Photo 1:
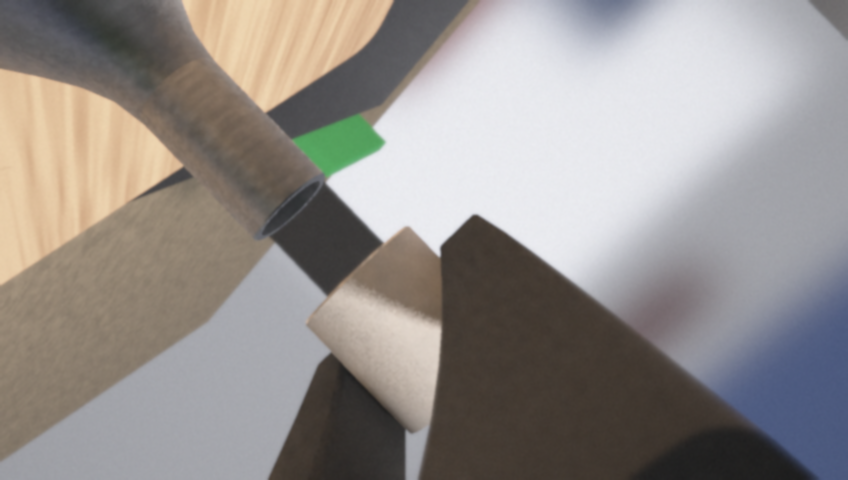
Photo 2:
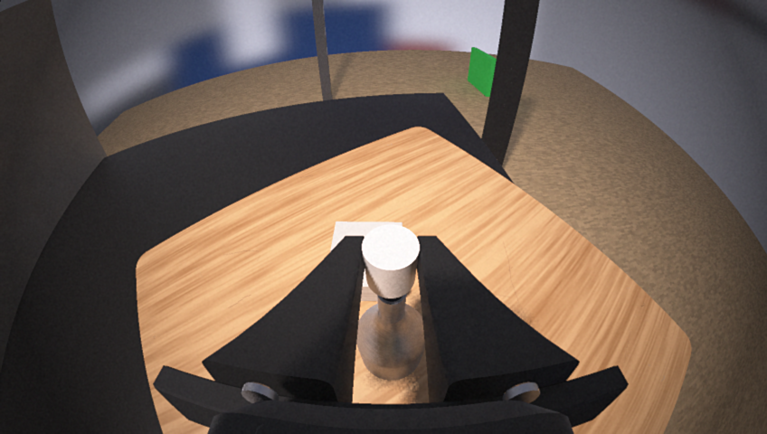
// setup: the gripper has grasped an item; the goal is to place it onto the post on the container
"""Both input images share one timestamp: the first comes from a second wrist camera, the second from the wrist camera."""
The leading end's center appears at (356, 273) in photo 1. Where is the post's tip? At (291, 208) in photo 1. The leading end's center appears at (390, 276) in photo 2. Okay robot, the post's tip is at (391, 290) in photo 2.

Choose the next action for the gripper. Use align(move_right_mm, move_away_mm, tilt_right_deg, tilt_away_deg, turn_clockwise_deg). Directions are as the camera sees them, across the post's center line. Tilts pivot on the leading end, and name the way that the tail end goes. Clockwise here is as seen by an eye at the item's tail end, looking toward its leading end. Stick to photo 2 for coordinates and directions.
align(0.4, 0.4, 0, 0, 0)
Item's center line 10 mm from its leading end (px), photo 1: (415, 334)
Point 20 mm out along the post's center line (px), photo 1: (407, 328)
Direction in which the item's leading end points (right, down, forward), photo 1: [-0.70, -0.72, 0.02]
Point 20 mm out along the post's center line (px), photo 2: (392, 261)
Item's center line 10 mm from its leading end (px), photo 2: (390, 260)
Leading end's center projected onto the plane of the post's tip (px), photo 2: (390, 291)
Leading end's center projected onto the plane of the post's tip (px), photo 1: (292, 206)
